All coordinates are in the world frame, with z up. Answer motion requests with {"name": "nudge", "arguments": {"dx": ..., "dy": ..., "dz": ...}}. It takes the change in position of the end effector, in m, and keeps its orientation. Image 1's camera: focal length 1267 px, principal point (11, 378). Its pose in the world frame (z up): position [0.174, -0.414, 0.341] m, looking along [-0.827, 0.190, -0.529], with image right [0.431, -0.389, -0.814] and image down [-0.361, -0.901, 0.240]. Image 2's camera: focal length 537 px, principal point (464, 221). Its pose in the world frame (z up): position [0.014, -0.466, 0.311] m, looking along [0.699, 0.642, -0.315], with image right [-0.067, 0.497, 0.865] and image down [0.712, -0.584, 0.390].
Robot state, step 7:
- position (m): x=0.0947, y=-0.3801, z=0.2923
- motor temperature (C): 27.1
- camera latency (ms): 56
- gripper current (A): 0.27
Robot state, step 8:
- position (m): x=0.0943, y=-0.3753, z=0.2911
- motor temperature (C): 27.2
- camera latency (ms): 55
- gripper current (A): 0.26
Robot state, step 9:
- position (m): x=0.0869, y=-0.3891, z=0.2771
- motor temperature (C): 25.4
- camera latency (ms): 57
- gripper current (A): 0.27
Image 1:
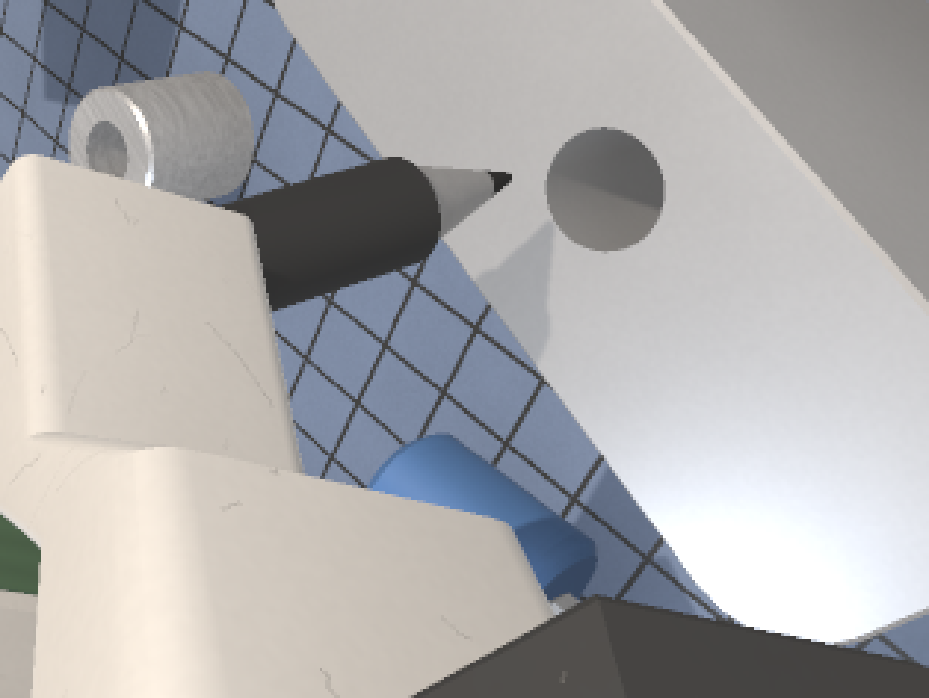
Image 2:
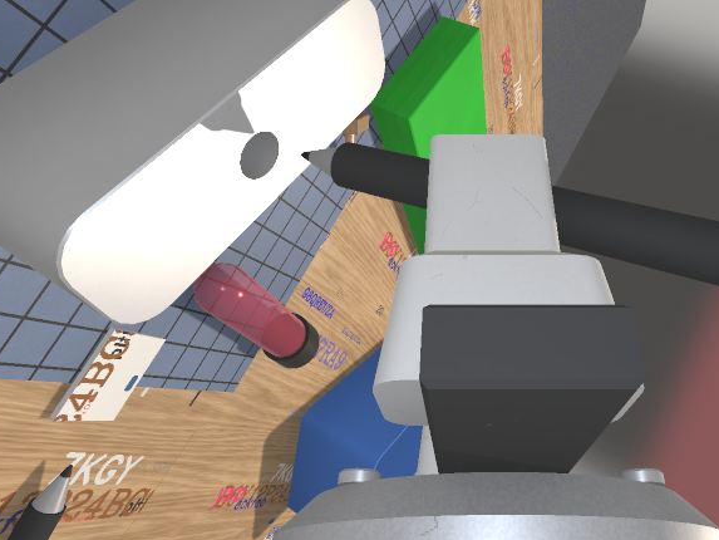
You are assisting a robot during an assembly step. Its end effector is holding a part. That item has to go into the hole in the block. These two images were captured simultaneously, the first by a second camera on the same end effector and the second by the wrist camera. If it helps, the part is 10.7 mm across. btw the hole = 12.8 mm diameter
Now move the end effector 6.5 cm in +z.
{"name": "nudge", "arguments": {"dx": 0.0000, "dy": 0.0000, "dz": 0.0650}}
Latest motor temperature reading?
25.4 C
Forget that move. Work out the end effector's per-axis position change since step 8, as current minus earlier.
x=-0.0074, y=-0.0138, z=-0.0140
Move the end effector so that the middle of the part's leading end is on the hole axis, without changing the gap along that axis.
{"name": "nudge", "arguments": {"dx": 0.0020, "dy": -0.0045, "dz": 0.0000}}
